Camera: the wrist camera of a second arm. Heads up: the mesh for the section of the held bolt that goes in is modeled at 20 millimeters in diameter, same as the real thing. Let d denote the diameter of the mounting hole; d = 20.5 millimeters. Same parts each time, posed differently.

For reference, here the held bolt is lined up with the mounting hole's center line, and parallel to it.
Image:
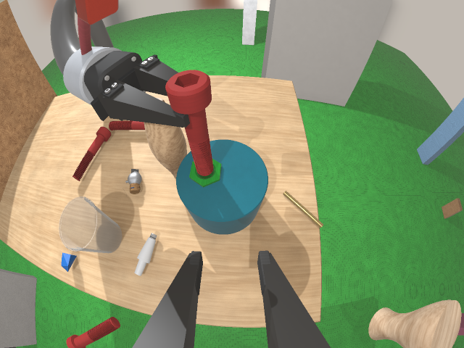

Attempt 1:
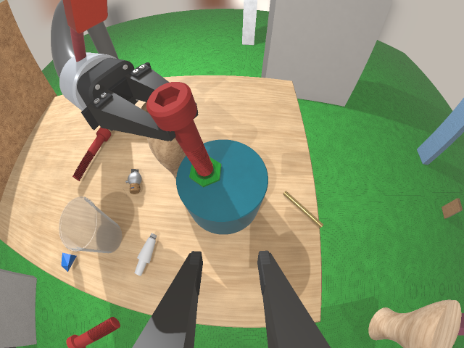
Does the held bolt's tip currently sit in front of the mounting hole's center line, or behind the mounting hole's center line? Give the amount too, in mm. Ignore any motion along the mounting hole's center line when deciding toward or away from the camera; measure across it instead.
0.0 mm
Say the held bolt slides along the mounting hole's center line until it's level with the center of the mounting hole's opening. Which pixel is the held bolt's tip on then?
(205, 170)
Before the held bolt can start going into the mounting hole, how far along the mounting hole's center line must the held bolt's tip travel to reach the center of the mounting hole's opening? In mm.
2.8 mm

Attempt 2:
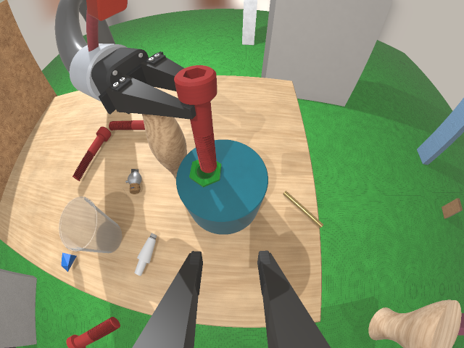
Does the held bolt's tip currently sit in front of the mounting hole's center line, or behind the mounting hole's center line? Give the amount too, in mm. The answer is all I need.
Behind, 3.6 mm
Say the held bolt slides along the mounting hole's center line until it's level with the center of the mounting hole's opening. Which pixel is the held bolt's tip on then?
(208, 166)
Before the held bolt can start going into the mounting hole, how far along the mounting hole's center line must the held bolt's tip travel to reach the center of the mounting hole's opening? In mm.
0.7 mm

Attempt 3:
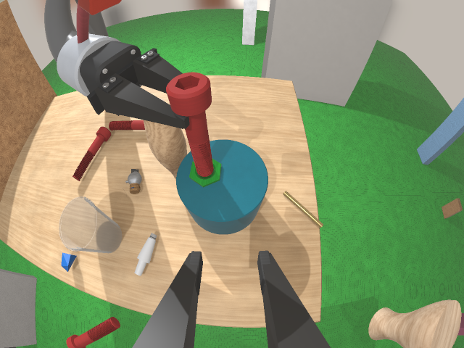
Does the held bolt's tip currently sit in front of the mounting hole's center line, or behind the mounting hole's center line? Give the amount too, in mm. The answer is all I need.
Behind, 0.1 mm
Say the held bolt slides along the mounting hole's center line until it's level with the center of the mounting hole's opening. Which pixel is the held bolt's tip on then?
(205, 169)
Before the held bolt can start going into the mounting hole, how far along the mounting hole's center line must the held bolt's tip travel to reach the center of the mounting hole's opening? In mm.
0.5 mm

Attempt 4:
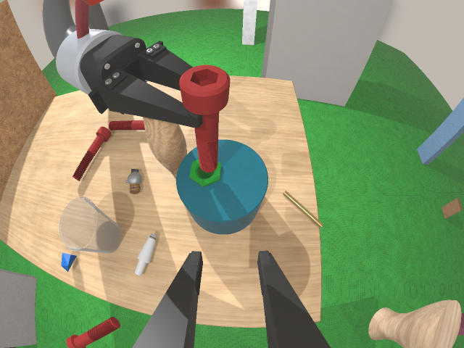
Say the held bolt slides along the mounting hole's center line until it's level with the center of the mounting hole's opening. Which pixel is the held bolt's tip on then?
(209, 170)
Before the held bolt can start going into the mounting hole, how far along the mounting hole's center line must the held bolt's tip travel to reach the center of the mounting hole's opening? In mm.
11.5 mm

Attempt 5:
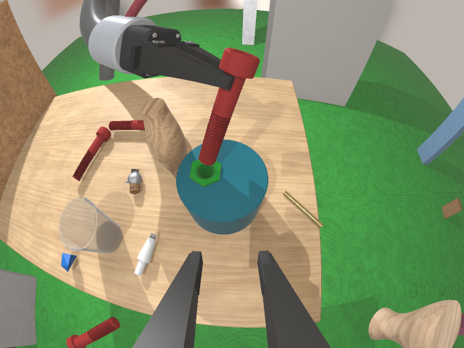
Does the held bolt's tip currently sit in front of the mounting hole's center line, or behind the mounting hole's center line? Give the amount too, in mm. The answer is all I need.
Behind, 4.1 mm
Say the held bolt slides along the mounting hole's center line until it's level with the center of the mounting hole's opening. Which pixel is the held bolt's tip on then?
(208, 166)
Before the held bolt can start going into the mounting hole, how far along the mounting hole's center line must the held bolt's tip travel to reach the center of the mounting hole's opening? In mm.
14.3 mm

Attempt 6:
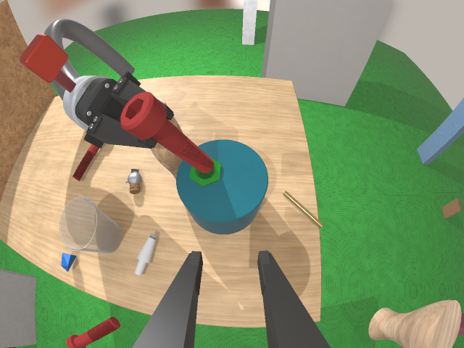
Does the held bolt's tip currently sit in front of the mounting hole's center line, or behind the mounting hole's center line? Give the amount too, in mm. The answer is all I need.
Behind, 3.2 mm
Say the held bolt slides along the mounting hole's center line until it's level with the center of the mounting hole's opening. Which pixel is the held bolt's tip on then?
(206, 167)
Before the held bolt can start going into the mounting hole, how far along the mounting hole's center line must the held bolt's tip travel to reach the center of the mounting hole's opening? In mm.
3.7 mm

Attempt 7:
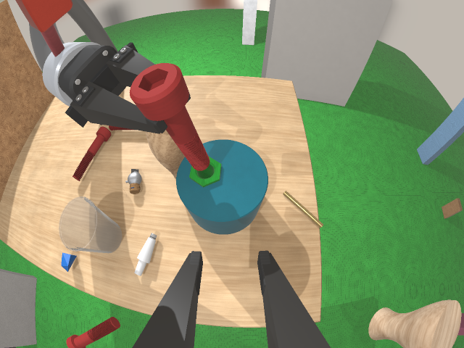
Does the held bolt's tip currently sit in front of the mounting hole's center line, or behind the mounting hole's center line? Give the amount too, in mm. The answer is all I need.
In front, 3.8 mm
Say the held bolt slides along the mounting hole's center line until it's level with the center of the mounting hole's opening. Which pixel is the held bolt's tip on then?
(203, 173)
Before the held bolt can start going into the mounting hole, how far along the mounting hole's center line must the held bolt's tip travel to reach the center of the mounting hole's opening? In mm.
23.7 mm
